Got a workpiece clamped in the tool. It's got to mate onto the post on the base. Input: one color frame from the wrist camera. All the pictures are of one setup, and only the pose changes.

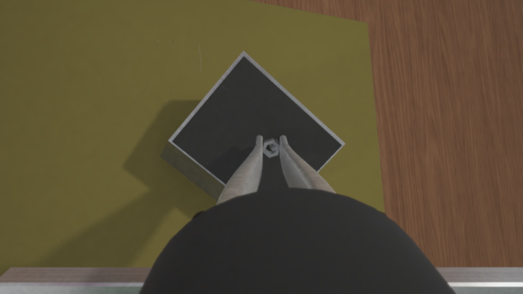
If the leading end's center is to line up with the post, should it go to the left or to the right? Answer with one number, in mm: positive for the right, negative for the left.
+2.7
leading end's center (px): (270, 146)
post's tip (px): (274, 146)
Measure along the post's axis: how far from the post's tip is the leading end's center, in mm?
Hard to tell when looking along the axis: probably 3 to 23 mm. A side view would help.

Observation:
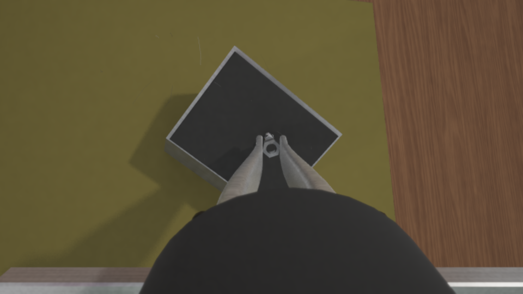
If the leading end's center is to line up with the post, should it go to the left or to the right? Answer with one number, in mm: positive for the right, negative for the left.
-0.5
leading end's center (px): (270, 146)
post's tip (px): (269, 140)
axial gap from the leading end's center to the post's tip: 7.3 mm

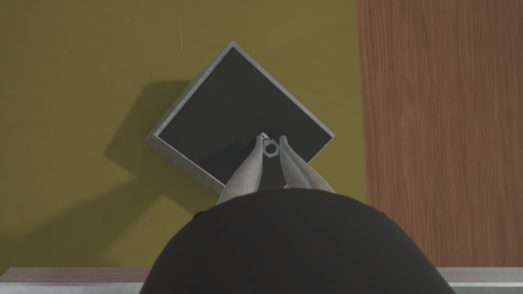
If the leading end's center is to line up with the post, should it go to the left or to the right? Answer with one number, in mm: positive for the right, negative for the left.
-2.1
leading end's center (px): (271, 146)
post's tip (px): (265, 142)
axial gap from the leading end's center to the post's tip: 2.8 mm

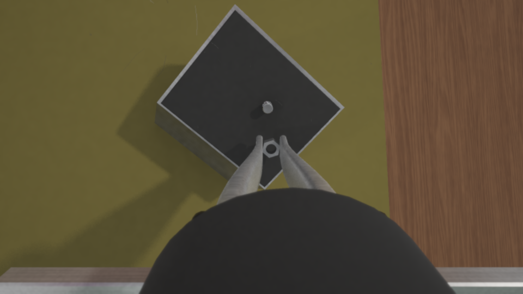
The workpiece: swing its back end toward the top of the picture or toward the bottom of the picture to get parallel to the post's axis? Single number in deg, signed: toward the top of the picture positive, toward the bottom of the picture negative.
0
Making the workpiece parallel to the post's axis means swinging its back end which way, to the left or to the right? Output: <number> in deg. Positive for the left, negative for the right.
0
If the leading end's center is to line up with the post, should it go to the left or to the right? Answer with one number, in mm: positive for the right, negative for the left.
-1.9
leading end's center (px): (270, 146)
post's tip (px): (267, 108)
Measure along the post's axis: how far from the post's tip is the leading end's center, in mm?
Hard to tell when looking along the axis: probably 0 to 18 mm. A side view would help.

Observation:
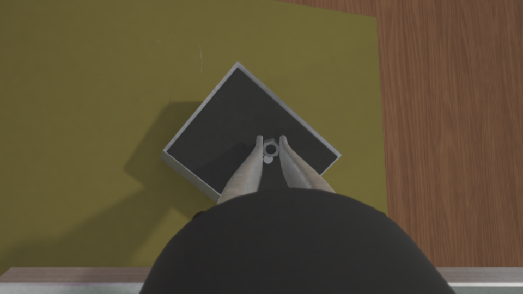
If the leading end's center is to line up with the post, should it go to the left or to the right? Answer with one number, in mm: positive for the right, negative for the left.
-2.5
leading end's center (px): (271, 146)
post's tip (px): (268, 159)
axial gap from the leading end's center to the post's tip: 1.3 mm

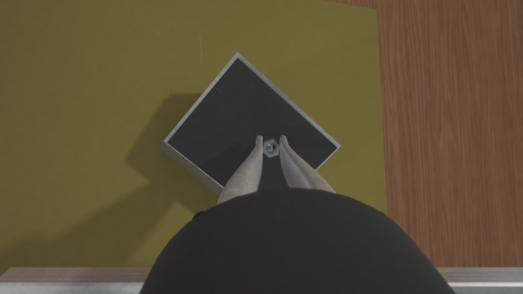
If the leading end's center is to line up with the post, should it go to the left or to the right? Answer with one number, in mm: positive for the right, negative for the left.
-1.9
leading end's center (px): (270, 146)
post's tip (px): (267, 149)
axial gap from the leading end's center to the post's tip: 4.5 mm

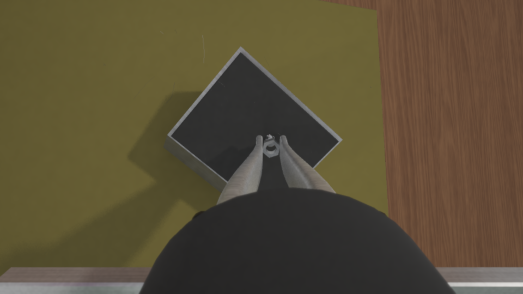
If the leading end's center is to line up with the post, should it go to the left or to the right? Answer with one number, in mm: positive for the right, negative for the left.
0.0
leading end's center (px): (270, 146)
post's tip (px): (270, 142)
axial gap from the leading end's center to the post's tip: 8.5 mm

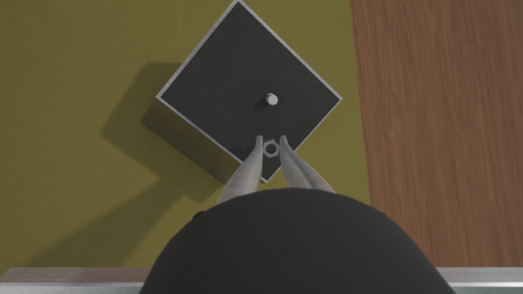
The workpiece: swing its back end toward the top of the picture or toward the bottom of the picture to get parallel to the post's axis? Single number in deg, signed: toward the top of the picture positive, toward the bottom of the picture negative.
0
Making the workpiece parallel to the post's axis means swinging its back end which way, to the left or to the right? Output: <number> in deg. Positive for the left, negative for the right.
-8
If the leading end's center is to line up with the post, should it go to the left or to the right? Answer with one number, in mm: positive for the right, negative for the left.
+1.5
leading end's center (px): (270, 146)
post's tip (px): (273, 100)
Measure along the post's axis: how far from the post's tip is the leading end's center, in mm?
Hard to tell when looking along the axis: probably 0 to 20 mm. A side view would help.
